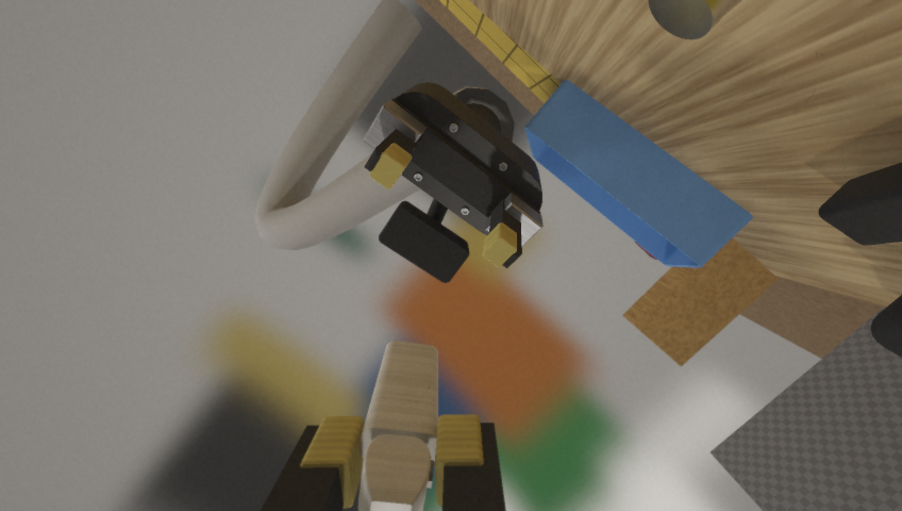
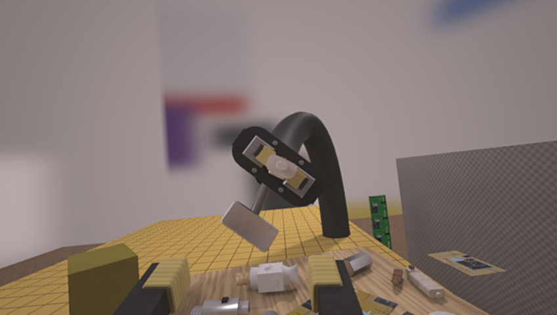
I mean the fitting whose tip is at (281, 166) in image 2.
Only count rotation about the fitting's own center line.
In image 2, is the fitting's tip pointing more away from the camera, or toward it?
Toward
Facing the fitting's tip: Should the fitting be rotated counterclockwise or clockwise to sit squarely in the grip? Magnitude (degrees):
11° clockwise
